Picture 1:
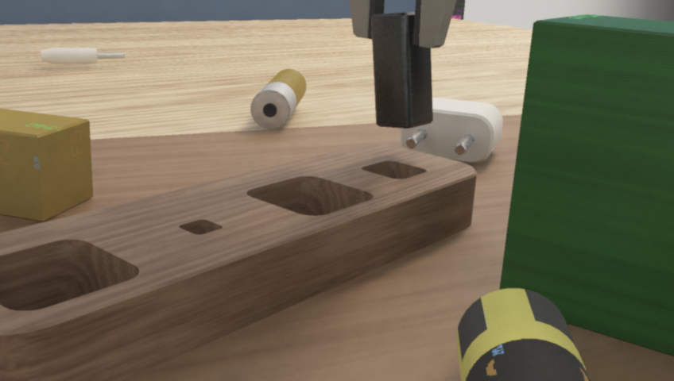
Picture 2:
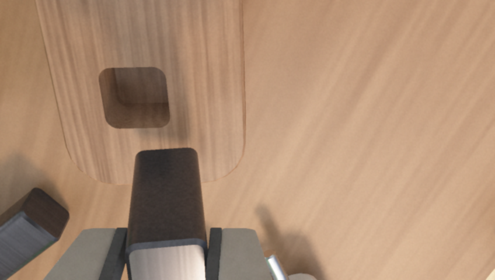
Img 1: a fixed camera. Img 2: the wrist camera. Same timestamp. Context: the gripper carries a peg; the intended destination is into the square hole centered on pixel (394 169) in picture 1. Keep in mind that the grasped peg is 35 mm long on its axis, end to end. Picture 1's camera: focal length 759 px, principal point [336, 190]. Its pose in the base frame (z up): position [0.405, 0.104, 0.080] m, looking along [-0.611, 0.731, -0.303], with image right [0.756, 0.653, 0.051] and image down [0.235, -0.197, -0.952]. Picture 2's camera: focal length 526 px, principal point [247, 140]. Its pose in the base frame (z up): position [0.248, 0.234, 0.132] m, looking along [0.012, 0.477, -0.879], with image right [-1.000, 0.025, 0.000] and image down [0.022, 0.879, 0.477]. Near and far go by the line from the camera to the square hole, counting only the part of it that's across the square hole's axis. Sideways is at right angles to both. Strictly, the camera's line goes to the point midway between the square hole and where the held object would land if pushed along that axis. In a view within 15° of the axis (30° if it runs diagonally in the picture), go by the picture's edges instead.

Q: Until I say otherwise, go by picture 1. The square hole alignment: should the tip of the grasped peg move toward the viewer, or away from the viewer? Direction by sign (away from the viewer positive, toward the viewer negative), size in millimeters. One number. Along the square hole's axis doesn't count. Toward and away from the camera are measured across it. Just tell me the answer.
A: -16.7
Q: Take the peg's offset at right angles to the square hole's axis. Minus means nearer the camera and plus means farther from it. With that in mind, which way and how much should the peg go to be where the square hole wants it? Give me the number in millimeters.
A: -16.7 mm
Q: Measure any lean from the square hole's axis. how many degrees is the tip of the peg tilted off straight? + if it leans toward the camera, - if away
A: +4°
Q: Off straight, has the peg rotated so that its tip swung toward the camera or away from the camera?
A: Toward the camera
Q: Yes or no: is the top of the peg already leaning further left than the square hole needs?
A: yes
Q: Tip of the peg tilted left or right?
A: Right
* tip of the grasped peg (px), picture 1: [404, 124]
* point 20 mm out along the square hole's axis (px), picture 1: [399, 104]
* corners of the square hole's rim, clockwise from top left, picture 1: [357, 168], [389, 159], [430, 170], [399, 180]
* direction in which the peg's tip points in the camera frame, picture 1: [0.06, 0.97, 0.23]
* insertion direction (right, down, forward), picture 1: [-0.05, 0.95, 0.30]
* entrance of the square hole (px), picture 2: [135, 98]
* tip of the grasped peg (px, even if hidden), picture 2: [168, 173]
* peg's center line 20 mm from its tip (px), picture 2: [168, 225]
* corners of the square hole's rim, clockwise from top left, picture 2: [96, 68], [164, 66], [171, 127], [106, 129]
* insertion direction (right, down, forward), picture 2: [0.00, -0.48, 0.88]
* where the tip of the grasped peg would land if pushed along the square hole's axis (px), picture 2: [173, 151]
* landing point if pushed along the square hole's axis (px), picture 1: [402, 156]
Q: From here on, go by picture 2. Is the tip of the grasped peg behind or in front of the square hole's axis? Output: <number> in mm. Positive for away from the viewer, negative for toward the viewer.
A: +10.7
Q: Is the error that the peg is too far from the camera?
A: Yes
